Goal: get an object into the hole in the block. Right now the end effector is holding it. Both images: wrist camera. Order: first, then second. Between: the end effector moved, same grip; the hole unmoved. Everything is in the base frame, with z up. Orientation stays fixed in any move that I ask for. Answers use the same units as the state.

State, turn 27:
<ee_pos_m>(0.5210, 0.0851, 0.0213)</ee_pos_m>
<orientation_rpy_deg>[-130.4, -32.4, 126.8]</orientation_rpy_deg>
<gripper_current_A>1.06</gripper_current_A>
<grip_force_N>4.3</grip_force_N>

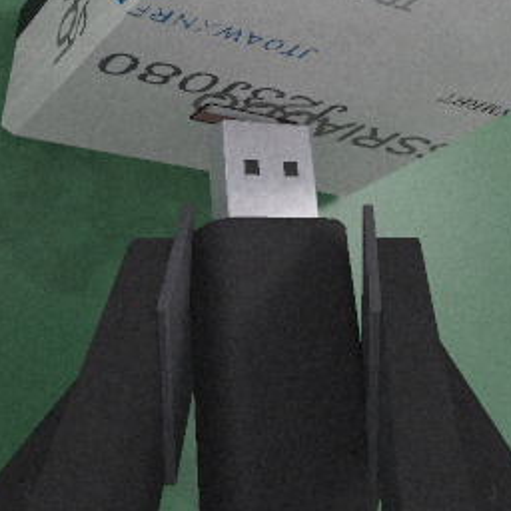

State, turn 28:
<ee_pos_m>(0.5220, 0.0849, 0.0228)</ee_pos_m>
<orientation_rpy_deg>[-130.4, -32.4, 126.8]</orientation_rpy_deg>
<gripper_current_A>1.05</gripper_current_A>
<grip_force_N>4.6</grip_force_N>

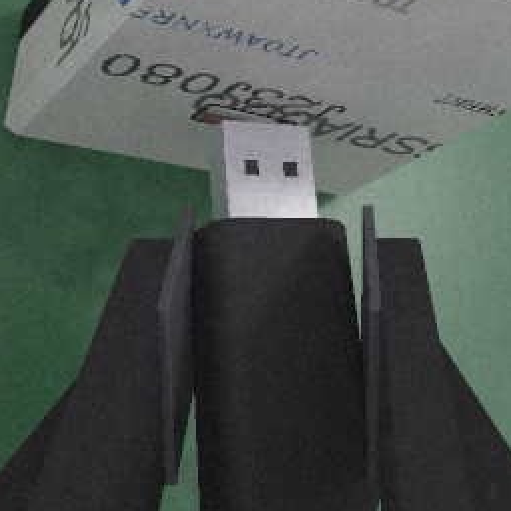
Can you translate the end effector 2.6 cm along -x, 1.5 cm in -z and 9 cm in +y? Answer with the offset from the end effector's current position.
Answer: (-0.0260, 0.0900, -0.0150)
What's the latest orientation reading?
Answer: [-130.4, -32.4, 126.8]
